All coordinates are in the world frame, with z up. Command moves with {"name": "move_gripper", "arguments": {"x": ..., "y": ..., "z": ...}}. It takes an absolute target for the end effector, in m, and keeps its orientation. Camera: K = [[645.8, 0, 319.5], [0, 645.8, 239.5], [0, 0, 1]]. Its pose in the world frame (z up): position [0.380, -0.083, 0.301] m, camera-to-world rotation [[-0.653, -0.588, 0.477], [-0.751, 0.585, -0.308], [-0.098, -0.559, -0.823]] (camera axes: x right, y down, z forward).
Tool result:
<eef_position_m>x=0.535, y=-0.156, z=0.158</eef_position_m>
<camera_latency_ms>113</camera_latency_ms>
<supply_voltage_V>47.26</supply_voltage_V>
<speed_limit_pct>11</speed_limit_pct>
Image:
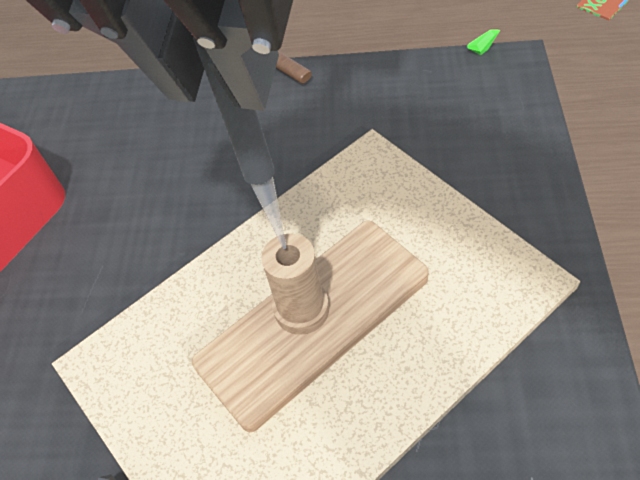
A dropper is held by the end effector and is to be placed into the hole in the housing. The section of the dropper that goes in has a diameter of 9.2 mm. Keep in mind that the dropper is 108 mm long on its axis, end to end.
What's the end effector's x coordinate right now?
0.535
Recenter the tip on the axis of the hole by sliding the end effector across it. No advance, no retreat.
{"name": "move_gripper", "arguments": {"x": 0.531, "y": -0.154, "z": 0.158}}
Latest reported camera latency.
113 ms
